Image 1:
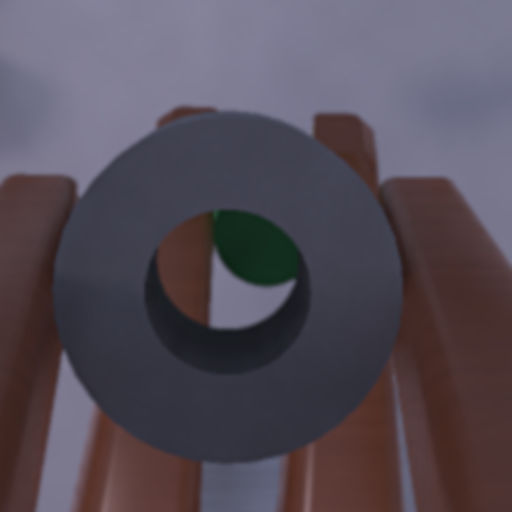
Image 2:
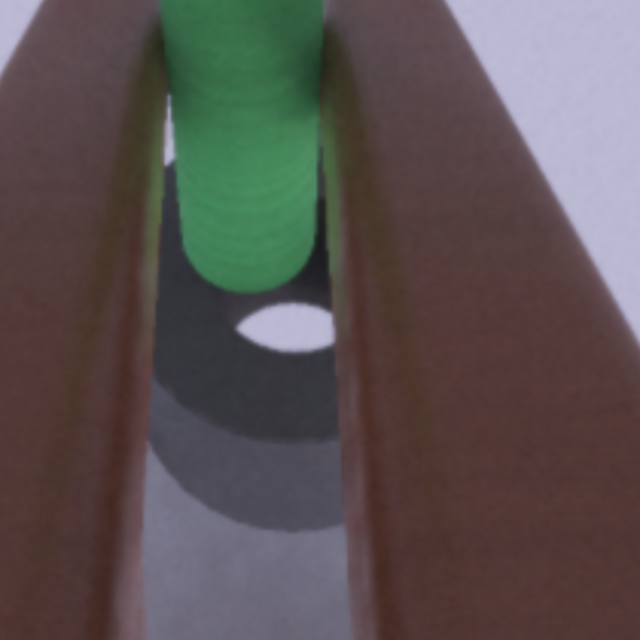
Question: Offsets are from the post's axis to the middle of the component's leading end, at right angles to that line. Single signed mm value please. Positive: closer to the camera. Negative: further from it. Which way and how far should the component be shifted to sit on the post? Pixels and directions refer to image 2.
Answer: -2

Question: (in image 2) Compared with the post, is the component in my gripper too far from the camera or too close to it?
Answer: It's too close to the camera.

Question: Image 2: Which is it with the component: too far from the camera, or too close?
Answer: Too close to the camera, 2 mm.

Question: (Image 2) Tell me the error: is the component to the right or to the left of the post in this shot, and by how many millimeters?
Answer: To the right, 3 millimeters
